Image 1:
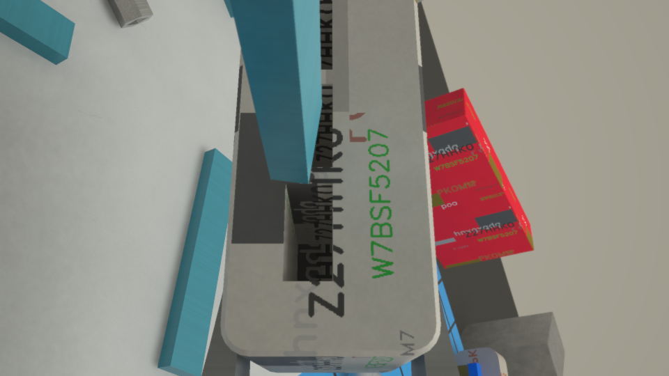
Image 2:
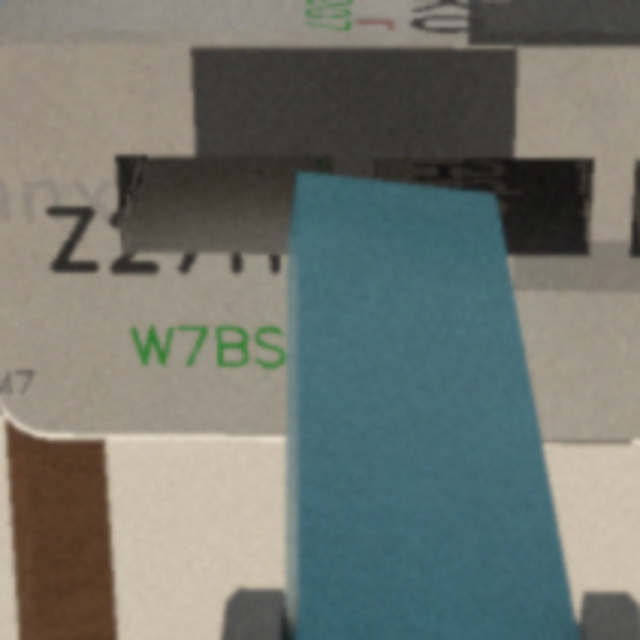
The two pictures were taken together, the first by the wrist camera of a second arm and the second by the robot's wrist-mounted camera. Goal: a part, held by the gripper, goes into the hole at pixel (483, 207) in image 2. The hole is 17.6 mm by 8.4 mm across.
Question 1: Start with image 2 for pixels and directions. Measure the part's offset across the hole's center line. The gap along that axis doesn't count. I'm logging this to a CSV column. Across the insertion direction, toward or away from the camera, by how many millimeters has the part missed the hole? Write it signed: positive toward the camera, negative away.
2
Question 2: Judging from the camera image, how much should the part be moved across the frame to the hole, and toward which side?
7 mm toward the right
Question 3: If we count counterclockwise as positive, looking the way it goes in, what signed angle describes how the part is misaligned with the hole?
-8°
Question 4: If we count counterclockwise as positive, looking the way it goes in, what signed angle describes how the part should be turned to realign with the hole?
8°
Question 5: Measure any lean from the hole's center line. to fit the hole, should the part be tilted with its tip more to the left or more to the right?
right
